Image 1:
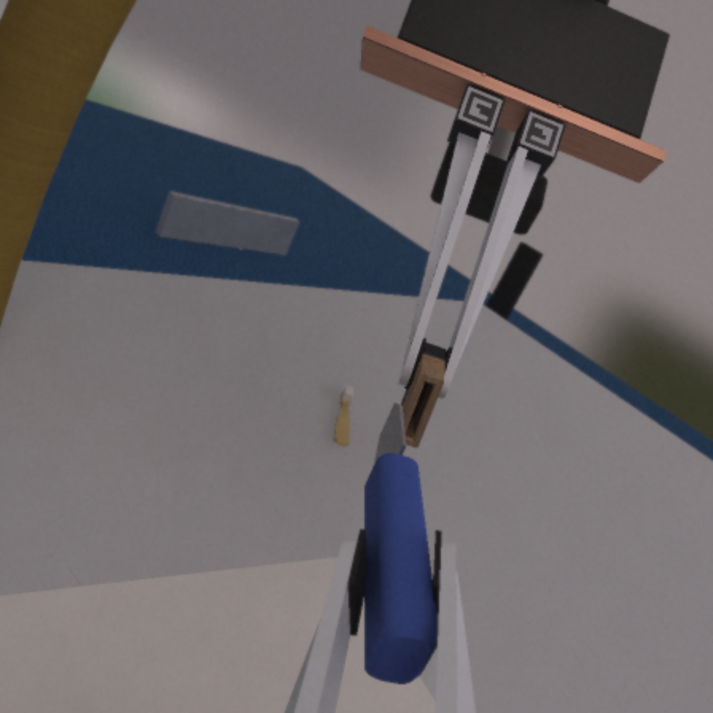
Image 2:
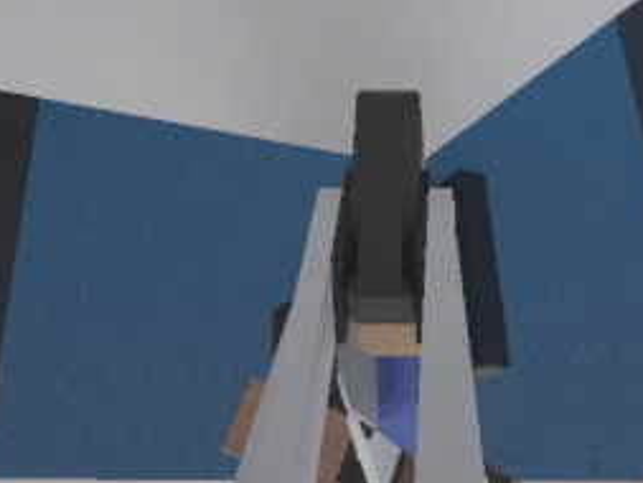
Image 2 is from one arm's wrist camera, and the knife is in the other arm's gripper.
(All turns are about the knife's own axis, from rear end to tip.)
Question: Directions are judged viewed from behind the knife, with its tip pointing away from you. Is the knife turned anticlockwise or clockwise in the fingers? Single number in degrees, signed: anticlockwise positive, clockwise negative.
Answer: -22
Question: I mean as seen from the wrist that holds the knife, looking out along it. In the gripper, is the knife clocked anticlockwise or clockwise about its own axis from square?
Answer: clockwise
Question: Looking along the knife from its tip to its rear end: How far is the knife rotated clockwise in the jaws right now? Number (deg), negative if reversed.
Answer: -22
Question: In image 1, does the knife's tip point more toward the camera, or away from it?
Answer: away
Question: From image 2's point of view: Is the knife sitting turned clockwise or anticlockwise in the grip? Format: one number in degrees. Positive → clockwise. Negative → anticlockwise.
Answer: -22
